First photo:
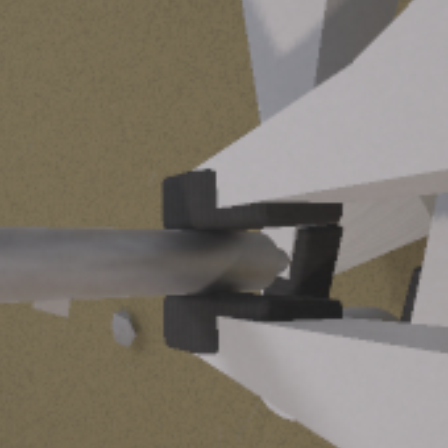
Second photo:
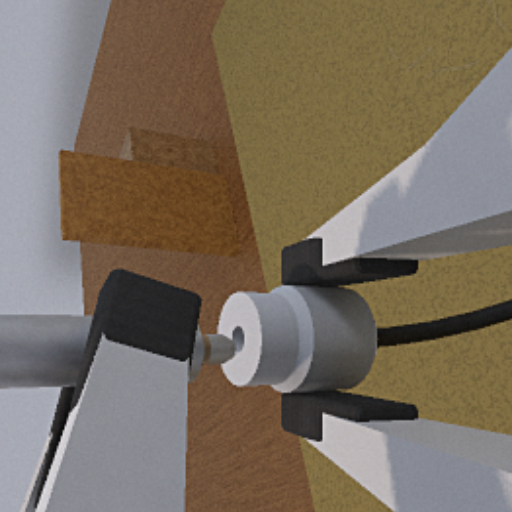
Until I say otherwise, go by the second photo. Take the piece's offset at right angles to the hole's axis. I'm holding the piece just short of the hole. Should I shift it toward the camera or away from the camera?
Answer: I should shift it away from the camera.
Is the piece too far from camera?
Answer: No
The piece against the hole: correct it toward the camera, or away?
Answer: away
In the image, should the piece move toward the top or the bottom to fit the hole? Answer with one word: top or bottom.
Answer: top
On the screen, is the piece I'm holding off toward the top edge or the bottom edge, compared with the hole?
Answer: bottom
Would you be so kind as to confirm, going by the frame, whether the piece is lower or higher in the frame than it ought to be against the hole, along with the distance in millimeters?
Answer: Lower, 2 mm
